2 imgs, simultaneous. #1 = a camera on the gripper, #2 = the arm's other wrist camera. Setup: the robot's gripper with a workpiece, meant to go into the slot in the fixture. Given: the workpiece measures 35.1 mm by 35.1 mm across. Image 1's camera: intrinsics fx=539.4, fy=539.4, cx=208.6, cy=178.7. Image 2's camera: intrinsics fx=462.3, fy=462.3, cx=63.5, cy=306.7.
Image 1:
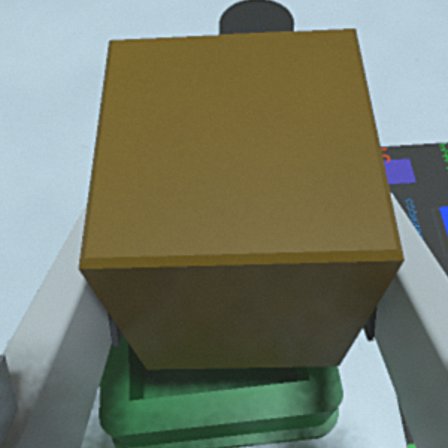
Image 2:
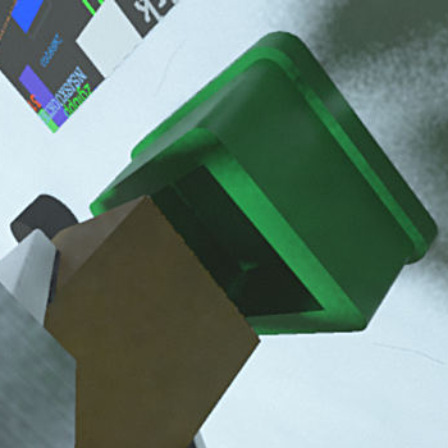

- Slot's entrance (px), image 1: [210, 303]
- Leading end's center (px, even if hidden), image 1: [239, 278]
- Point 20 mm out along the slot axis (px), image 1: [204, 267]
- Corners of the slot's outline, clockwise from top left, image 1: [126, 237], [279, 220], [309, 380], [129, 400]
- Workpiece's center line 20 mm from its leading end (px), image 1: [237, 234]
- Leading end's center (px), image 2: [151, 276]
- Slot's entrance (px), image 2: [204, 258]
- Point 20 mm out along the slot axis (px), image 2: [151, 324]
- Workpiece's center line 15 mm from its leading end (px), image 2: [108, 328]
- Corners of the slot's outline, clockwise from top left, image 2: [111, 218], [203, 163], [326, 310], [204, 320]
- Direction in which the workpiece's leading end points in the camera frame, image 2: [0.64, -0.71, 0.30]
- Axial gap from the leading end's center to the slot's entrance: 12.5 mm
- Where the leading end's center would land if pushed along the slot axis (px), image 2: [185, 236]
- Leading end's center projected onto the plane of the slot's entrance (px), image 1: [240, 299]
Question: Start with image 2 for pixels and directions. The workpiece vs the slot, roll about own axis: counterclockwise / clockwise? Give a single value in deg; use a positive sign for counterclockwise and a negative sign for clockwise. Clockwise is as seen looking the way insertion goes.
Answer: -5.3
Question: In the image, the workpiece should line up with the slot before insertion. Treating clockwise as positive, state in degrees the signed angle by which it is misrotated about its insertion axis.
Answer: +5.3°
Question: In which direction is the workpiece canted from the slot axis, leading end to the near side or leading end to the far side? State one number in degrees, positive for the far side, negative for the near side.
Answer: 0.0
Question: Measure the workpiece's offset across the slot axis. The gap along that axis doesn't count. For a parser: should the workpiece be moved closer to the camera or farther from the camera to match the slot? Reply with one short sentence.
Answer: It should be moved farther from the camera.
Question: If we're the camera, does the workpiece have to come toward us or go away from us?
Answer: away from us
